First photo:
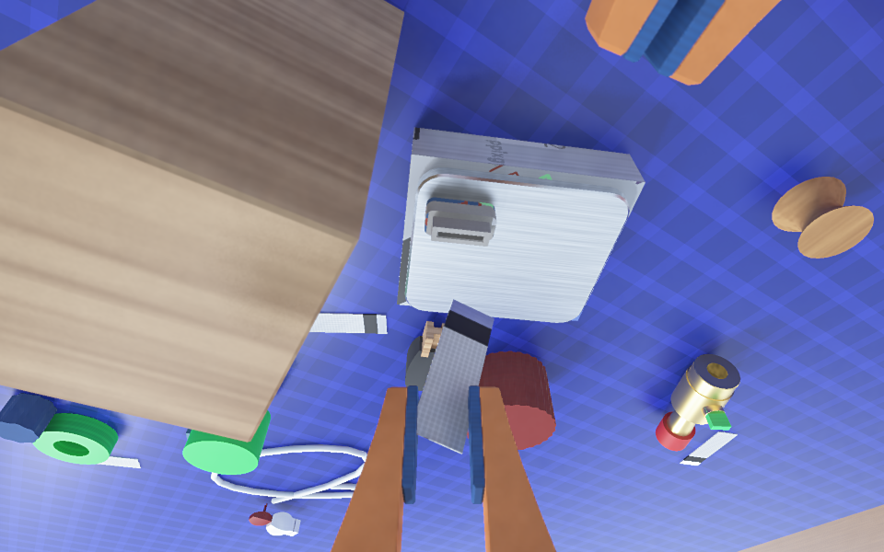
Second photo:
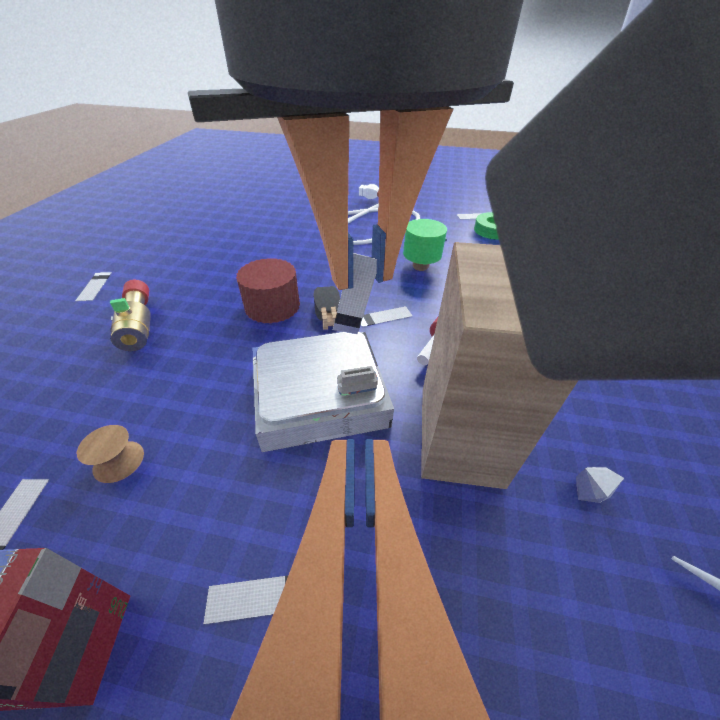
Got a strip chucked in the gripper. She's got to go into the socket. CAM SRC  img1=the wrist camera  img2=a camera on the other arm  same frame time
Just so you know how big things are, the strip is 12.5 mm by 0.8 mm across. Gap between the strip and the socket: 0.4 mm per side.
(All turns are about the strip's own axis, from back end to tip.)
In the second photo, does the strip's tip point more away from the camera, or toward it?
away
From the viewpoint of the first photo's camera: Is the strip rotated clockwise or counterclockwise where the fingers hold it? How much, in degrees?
clockwise, 21.9°
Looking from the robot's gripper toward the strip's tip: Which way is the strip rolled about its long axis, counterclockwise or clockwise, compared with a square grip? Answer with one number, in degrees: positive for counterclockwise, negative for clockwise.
-21.9
